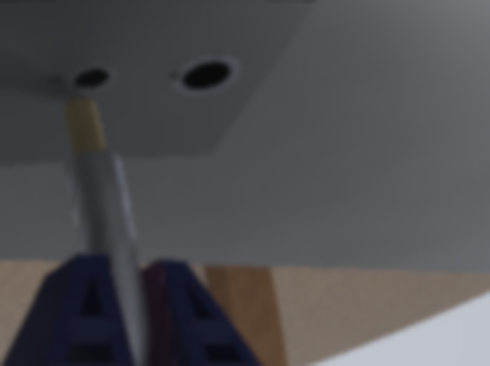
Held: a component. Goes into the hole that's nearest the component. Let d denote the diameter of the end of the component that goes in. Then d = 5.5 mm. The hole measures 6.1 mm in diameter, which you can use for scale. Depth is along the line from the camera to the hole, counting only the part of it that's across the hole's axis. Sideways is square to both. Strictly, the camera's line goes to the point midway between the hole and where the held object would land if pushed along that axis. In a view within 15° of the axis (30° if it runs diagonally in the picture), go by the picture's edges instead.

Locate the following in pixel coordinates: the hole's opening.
(91, 78)
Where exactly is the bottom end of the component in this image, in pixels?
(78, 102)
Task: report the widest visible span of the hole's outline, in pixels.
37 px
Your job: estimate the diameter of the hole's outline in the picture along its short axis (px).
19 px
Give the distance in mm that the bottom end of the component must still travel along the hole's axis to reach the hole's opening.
1.5 mm
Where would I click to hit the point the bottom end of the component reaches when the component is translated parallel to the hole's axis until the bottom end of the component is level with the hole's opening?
(76, 95)
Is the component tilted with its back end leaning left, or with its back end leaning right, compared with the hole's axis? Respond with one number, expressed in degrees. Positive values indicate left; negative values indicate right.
0.0
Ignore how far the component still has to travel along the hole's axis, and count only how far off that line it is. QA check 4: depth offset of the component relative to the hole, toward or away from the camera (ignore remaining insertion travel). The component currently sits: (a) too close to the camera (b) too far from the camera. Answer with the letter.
b
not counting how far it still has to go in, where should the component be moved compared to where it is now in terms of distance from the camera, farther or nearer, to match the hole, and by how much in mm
nearer, 4.2 mm
